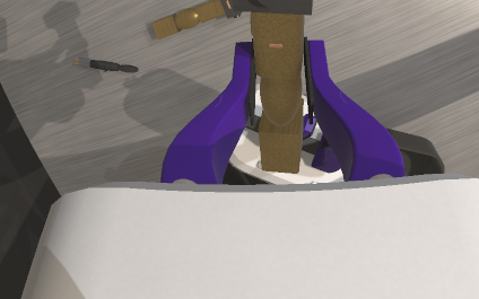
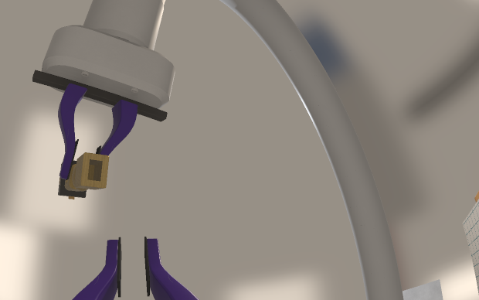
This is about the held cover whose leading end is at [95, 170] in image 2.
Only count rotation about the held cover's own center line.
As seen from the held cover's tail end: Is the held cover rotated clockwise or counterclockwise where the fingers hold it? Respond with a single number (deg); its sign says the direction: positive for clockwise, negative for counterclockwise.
+8
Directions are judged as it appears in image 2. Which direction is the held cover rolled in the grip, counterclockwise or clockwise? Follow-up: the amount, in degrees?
8 deg counterclockwise
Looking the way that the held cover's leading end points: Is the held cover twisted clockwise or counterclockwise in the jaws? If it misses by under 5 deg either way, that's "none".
Clockwise
